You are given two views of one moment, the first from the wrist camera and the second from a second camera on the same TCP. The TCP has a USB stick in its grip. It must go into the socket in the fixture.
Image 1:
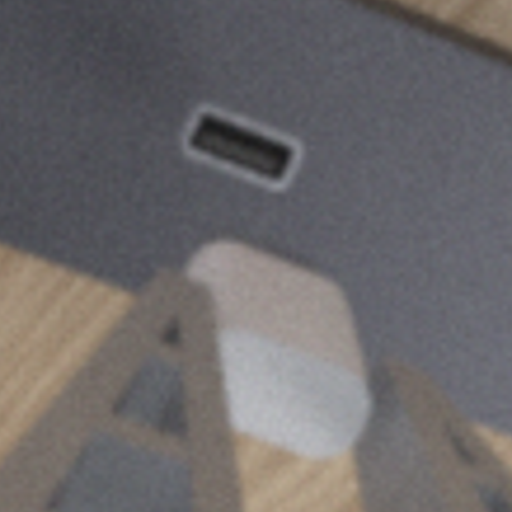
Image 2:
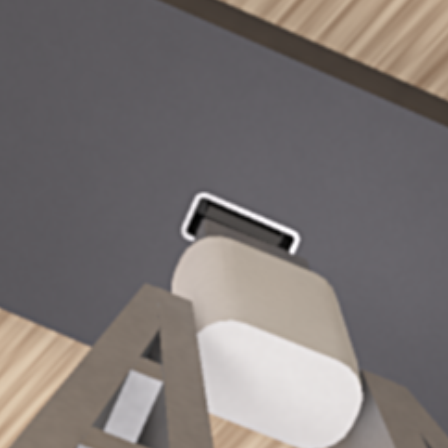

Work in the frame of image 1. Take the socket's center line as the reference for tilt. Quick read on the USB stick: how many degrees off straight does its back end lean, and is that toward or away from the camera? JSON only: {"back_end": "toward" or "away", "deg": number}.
{"back_end": "toward", "deg": 2}
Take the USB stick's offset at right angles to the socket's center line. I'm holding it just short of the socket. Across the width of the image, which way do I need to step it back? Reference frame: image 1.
To the right.
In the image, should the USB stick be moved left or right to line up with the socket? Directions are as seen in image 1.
Right
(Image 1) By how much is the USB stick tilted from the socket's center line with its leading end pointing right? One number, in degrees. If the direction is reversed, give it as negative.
3
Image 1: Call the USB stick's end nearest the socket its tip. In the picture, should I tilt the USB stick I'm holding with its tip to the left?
Yes
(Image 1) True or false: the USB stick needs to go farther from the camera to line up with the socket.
False
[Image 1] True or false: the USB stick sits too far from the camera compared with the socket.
True
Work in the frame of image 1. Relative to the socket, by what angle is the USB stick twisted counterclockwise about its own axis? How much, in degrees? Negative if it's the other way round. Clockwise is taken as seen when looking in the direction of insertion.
0
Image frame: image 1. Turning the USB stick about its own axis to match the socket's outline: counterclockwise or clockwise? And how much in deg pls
0°
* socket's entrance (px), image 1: (242, 147)
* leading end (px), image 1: (257, 260)
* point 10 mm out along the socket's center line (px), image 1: (251, 171)
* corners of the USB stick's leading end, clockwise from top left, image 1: (213, 220), (318, 263), (301, 300), (196, 258)
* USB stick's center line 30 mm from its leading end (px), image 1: (274, 369)
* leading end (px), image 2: (247, 256)
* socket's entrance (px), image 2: (240, 234)
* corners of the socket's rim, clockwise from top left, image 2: (200, 194), (297, 236), (279, 274), (183, 233)
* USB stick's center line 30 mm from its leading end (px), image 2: (266, 361)
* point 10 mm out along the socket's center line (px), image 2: (239, 258)
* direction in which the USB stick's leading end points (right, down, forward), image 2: [0.00, -0.29, 0.96]
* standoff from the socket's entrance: 26.0 mm
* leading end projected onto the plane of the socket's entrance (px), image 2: (248, 195)
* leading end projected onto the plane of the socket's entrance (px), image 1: (233, 187)
